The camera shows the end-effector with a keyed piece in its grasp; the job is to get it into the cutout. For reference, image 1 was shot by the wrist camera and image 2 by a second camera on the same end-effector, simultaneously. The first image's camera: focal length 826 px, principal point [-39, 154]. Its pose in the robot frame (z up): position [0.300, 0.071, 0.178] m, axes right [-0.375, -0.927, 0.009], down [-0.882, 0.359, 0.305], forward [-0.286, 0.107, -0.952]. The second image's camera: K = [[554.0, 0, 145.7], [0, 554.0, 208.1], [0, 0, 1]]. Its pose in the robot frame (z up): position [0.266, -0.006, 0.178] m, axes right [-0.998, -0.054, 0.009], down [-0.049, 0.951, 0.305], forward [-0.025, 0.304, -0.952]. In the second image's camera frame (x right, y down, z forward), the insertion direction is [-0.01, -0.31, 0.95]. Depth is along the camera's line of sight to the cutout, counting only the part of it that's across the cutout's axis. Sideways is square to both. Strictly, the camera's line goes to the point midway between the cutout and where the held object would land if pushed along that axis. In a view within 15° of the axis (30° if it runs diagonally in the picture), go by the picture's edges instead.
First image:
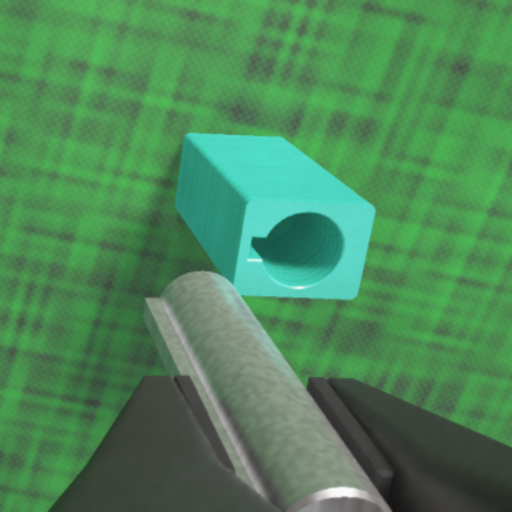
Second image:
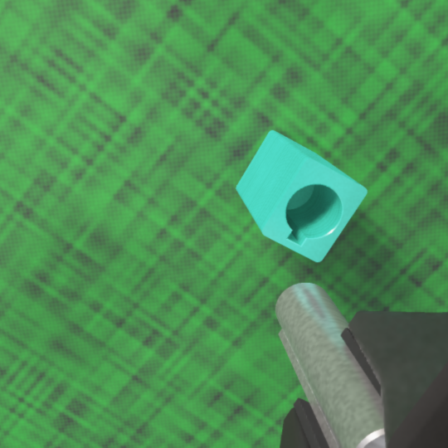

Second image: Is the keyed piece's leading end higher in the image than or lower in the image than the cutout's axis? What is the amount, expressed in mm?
Lower, 22 mm

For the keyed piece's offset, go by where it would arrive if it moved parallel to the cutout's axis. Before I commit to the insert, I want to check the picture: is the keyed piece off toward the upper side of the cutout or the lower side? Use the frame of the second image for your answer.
It's off toward the lower side in the picture.

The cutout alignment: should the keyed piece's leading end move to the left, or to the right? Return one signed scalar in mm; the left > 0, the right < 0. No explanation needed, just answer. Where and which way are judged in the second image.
-4

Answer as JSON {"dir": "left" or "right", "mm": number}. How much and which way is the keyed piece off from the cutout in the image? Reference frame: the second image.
{"dir": "left", "mm": 4}
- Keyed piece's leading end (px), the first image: [197, 307]
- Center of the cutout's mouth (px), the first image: [303, 250]
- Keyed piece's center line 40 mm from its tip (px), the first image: [287, 462]
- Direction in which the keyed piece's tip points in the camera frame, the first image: [-0.01, -0.31, 0.95]
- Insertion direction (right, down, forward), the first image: [-0.01, -0.31, 0.95]
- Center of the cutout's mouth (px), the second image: [314, 211]
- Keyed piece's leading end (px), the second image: [302, 306]
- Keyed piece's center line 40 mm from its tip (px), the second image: [362, 409]
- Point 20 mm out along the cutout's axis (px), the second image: [340, 239]
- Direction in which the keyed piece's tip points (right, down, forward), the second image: [-0.01, -0.31, 0.95]
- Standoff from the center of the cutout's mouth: 10 mm
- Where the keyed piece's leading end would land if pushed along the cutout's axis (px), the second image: [291, 288]
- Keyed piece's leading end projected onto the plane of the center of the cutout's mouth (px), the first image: [181, 279]
